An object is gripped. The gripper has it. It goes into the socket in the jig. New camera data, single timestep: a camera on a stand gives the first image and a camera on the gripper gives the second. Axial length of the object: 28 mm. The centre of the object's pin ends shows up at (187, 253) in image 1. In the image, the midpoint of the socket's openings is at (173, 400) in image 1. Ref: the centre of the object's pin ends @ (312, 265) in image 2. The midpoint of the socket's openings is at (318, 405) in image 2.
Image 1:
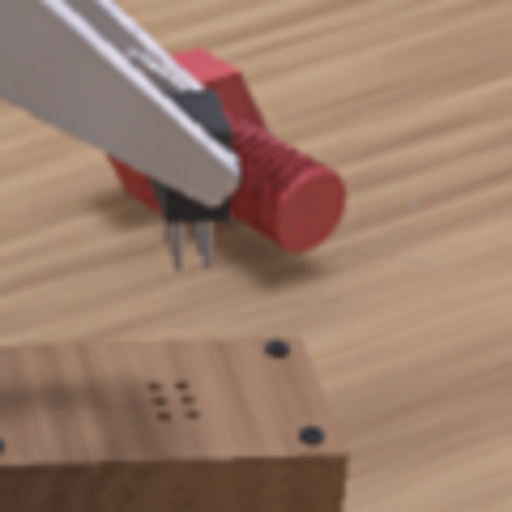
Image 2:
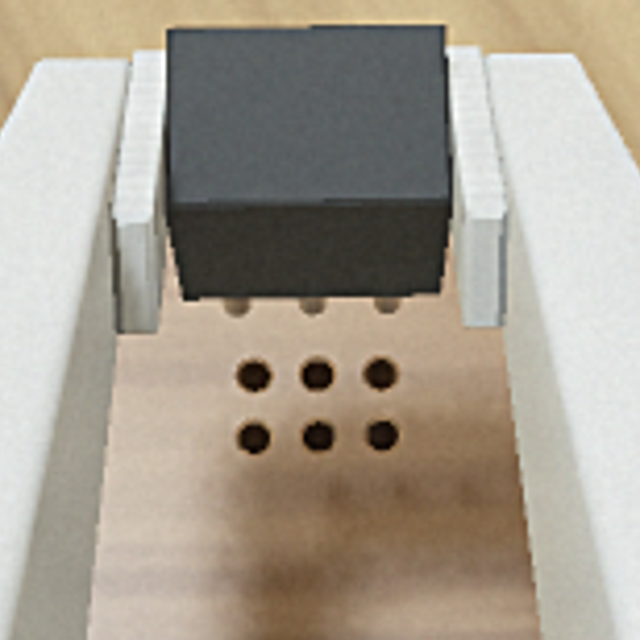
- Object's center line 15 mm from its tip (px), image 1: (189, 177)
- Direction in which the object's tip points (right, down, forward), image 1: [0.04, 0.87, 0.48]
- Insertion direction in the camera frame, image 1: [0.00, 0.88, 0.48]
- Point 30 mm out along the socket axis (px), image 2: (317, 273)
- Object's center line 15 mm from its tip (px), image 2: (310, 190)
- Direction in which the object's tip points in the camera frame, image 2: [-0.02, 0.44, 0.90]
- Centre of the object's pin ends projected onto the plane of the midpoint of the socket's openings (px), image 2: (314, 397)
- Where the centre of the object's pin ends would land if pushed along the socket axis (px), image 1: (176, 398)
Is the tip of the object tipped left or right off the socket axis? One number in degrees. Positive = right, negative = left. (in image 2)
0
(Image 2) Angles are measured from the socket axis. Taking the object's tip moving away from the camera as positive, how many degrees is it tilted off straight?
2°
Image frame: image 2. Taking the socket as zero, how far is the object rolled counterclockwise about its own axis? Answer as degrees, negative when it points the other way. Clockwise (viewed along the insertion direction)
0
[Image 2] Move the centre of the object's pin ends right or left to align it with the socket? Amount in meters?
0.0003 m right
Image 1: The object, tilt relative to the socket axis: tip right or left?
Right
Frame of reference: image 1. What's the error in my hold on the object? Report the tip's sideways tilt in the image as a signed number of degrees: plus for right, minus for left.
2°
